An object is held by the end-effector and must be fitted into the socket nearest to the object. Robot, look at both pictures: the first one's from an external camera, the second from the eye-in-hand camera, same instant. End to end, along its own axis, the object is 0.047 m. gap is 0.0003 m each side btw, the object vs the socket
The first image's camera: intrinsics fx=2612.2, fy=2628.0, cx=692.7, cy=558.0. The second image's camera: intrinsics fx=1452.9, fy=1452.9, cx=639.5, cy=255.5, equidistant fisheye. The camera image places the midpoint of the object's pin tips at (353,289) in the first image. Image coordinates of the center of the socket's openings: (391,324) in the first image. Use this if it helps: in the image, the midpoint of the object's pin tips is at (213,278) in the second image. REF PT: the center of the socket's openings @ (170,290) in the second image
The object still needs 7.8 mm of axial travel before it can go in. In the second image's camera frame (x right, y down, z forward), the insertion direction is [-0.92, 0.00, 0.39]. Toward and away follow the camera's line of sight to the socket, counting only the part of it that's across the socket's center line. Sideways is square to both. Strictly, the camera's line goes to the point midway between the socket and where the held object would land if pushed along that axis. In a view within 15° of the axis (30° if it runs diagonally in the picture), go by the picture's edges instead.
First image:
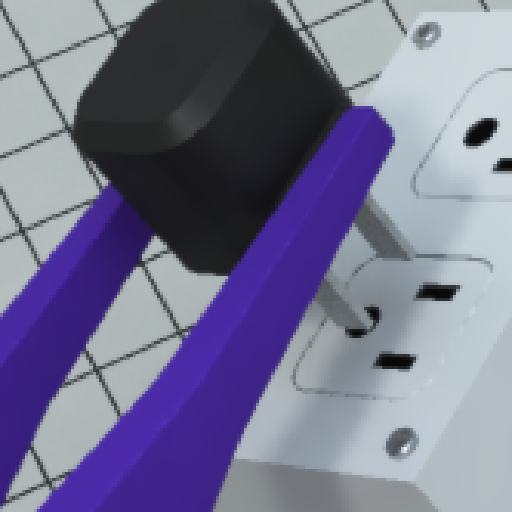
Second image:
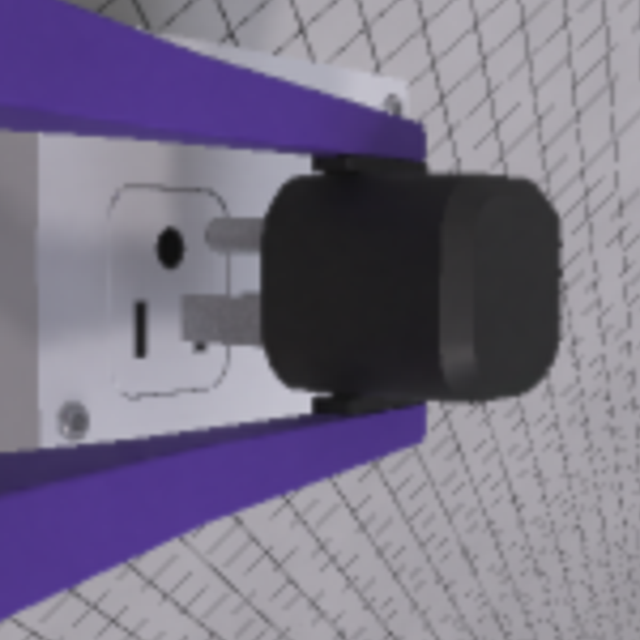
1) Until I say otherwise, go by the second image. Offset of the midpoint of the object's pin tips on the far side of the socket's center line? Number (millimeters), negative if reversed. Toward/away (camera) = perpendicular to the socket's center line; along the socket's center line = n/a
0
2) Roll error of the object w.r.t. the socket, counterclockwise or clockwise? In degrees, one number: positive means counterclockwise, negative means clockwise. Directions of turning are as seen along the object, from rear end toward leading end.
0
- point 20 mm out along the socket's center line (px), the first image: (314,234)
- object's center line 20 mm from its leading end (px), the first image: (276,196)
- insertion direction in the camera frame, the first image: [0.46, 0.57, 0.68]
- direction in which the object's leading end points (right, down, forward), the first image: [0.45, 0.57, 0.69]
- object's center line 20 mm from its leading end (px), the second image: (332,282)
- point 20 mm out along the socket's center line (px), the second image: (284,292)
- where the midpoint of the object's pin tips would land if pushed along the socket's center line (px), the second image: (171,277)
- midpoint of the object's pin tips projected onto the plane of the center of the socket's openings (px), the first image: (383,323)
